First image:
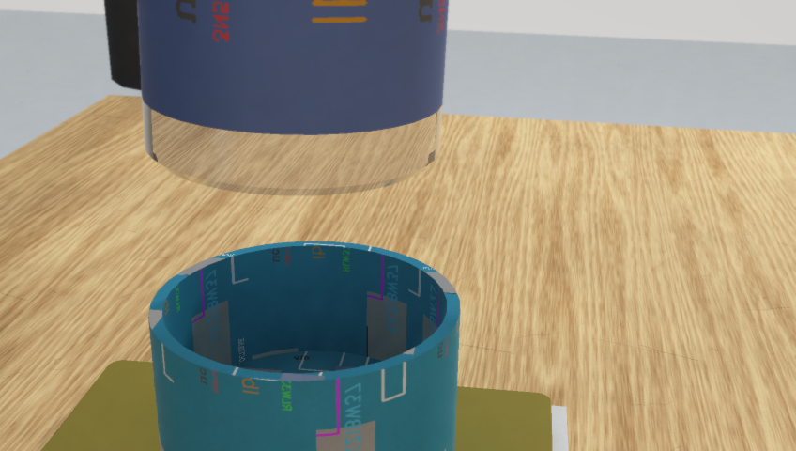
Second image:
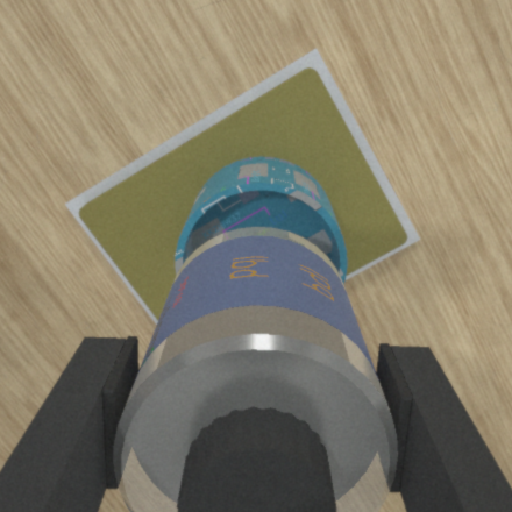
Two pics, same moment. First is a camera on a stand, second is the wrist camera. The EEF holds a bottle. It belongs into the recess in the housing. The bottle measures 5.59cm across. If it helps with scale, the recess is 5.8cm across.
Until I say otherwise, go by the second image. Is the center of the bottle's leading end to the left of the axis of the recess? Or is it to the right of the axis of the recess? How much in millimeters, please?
0.7 mm left
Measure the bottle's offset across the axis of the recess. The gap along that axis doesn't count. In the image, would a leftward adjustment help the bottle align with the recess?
No
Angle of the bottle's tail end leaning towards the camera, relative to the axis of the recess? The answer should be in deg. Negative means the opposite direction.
2
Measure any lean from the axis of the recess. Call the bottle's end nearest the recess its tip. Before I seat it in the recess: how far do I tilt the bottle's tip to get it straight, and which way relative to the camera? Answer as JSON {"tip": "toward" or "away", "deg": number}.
{"tip": "toward", "deg": 2}
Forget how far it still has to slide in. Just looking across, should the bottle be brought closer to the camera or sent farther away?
closer
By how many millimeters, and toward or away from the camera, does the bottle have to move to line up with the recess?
1.7 mm toward the camera.
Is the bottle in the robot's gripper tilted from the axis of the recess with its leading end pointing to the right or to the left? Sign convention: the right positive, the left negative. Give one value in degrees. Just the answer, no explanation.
-1
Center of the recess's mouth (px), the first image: [306, 301]
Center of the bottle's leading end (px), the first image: [294, 151]
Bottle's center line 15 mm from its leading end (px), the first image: [294, 74]
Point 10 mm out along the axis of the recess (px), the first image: [305, 256]
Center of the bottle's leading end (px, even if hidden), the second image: [258, 309]
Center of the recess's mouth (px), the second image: [261, 266]
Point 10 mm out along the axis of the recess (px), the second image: [261, 277]
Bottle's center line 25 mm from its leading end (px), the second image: [258, 347]
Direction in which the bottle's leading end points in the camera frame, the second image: [-0.05, -0.30, 0.95]
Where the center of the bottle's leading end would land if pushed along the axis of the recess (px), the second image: [259, 270]
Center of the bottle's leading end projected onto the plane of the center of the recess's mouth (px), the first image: [298, 303]
